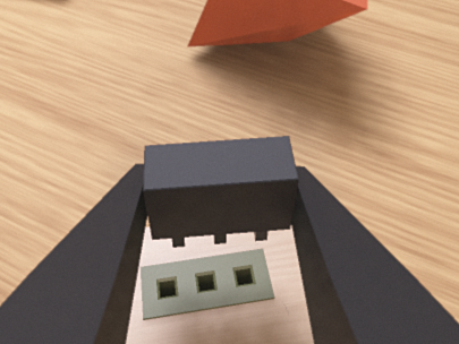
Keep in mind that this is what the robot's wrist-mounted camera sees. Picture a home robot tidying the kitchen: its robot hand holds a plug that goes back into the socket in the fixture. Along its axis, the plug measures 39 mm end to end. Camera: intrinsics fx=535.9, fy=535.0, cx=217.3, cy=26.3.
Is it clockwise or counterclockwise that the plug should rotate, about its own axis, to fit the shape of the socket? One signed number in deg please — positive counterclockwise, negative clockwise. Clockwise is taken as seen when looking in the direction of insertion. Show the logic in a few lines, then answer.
Across its bottom, its midline runs from (172, 241) to (266, 234)
Matched to the socket, that would run from (172, 245) to (265, 231)
So it's rolled about 5° clockwise
Answer: 5
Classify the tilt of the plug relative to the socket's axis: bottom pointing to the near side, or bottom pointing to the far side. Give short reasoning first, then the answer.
Bottom at (219, 238)
30 mm back along its center line: (219, 181)
If it were straight, that would be at (221, 177)
The difference has a component of 3.9 px to the near side
At about 3.32 px/mm, that's 3.9 / 3.32 = 1.2 mm
Its tail end leans asin(1.2 / 30) = 2° that way, so its bottom points to the far side
Answer: far side
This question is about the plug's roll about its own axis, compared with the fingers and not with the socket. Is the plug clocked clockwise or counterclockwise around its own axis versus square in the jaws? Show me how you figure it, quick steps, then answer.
Across its bottom, its midline runs from (172, 241) to (266, 234)
Square in the fingers, that would run from (172, 238) to (266, 238)
So it's rolled about 5° counterclockwise
Answer: counterclockwise
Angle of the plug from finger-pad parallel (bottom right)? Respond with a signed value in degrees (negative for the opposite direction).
2
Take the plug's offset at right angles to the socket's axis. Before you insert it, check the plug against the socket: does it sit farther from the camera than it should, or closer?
Farther
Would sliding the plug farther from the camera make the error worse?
Yes
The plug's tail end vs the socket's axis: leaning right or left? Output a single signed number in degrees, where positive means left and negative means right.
1
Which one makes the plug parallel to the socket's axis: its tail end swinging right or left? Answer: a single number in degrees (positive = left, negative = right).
-1
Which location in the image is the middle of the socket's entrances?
(206, 281)
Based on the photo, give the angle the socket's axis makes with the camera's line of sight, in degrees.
25
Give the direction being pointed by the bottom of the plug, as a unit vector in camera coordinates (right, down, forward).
[0.00, 0.75, 0.67]
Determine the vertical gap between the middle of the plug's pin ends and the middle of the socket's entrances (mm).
18.2
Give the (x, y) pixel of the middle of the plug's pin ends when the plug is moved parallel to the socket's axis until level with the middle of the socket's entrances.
(218, 268)
